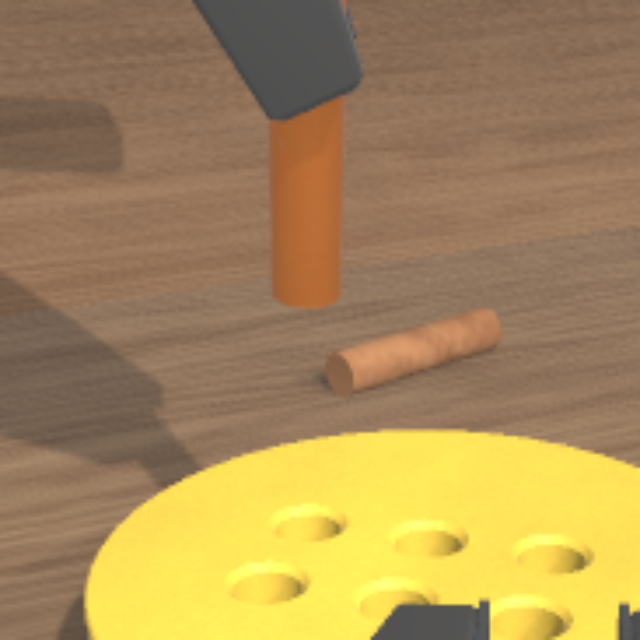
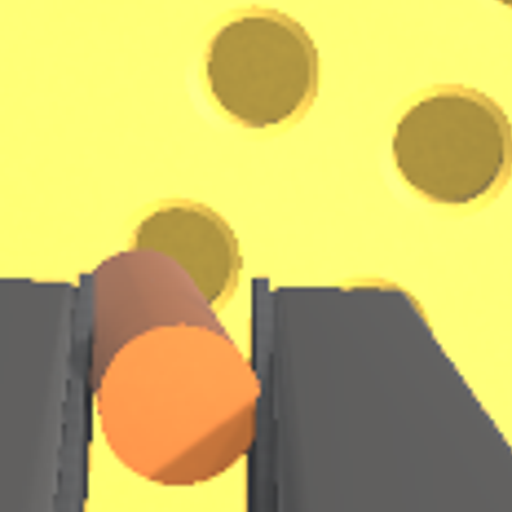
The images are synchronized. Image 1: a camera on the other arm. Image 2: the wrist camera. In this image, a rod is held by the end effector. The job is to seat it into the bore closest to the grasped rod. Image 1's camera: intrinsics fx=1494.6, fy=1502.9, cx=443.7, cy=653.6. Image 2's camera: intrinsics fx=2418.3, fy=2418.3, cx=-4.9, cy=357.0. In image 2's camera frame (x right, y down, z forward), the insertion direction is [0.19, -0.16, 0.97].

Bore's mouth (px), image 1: [308, 523]
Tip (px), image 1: [306, 290]
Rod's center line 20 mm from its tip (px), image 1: [306, 129]
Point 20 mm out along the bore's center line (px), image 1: [302, 380]
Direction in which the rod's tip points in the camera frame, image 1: [-0.06, 0.73, 0.68]
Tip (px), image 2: [138, 310]
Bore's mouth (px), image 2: [175, 263]
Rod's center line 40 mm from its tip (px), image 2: [179, 405]
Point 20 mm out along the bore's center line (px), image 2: [143, 297]
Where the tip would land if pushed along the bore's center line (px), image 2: [191, 253]
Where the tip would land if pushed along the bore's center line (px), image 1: [314, 527]
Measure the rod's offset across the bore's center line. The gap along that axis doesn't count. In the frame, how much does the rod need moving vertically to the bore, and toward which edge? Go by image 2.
0.8 mm, toward the bottom edge
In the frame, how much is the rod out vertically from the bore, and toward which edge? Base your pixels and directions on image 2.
0.8 mm, toward the top edge
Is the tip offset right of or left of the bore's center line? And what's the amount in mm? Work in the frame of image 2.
Right, 1.3 mm
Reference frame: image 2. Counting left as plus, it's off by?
-1.3 mm
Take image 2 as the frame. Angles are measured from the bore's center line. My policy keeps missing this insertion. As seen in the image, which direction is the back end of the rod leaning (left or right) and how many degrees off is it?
Right, 11 degrees
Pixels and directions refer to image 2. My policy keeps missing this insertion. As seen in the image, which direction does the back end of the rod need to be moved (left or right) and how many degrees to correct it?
Left, 11 degrees
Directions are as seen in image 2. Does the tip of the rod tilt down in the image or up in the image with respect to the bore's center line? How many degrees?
Down, 1 degree
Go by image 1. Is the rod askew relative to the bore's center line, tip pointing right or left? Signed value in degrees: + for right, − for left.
-2
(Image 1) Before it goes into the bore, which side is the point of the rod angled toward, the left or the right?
It's angled toward the left.
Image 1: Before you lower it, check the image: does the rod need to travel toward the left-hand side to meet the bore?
Yes
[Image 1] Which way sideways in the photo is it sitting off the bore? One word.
right
